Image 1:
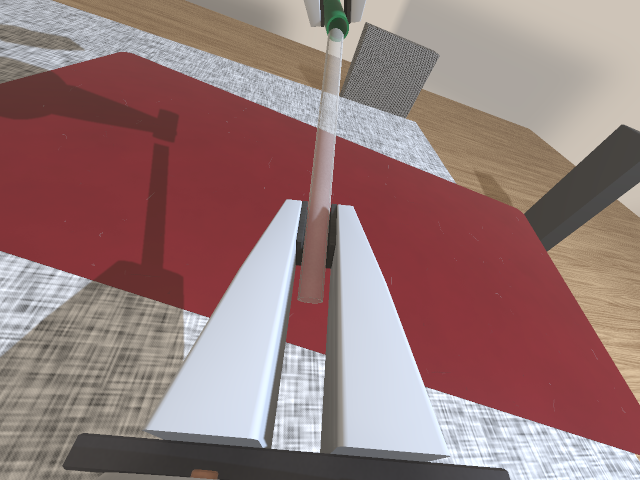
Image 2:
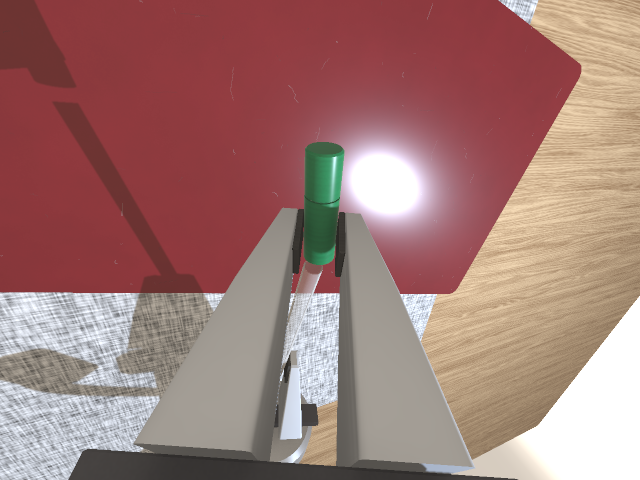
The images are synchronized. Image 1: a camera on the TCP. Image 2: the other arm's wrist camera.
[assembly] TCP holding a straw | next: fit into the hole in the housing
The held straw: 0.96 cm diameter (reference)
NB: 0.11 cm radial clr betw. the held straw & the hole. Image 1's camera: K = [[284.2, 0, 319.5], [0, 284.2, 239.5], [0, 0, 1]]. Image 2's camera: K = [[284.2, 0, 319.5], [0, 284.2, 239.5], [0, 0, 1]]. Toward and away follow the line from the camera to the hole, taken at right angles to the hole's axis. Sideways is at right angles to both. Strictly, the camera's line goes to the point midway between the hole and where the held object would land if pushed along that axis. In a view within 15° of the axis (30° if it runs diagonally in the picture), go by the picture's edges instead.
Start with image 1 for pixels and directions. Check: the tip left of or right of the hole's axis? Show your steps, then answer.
Tip at [335, 36], hole at [337, 28]
Gap along the axis ≈ 8.6 mm
Pushed straight in, it lands at [334, 31]
Its miss has a component of 4.3 px left
Scale that way ≈ 1.68 px/mm
Offset = 4.3 / 1.68 = 2.6 mm
Answer: left
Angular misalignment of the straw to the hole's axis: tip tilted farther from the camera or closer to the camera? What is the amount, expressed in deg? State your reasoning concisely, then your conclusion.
Tip at [335, 36]
50 mm back along its center line: [330, 93]
If it were straight, that would be at [347, 77]
The difference has a component of 9.6 px farther from the camera
At about 1.88 px/mm, that's 9.6 / 1.88 = 5.1 mm
Its tail end leans asin(5.1 / 50) = 6° that way, so its tip points closer to the camera
Answer: 6 degrees closer
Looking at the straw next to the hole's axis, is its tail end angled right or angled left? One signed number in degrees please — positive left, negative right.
13
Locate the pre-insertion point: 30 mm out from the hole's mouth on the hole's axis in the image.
[344, 49]
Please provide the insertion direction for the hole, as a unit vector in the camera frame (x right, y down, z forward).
[-0.09, -0.82, 0.57]
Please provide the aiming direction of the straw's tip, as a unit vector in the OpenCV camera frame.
[0.08, -0.91, 0.41]
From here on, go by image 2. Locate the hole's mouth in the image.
[318, 254]
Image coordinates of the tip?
[313, 266]
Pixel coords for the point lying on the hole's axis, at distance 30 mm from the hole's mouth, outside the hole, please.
[316, 297]
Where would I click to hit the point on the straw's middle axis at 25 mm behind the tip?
[304, 293]
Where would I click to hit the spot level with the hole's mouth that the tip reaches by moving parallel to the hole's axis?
[313, 253]
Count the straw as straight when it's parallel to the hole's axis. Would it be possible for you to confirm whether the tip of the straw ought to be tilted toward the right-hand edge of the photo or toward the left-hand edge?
It ought to be tilted toward the left-hand edge.
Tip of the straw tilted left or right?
Right
